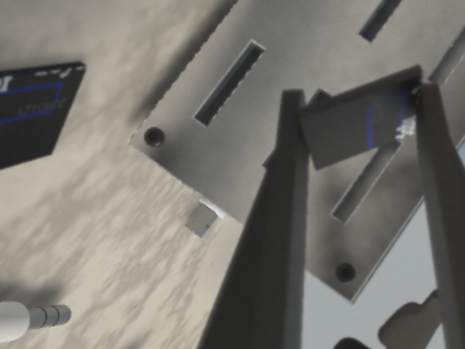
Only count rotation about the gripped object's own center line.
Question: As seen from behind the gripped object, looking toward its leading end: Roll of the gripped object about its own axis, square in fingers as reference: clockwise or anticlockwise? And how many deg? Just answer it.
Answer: 19° anticlockwise
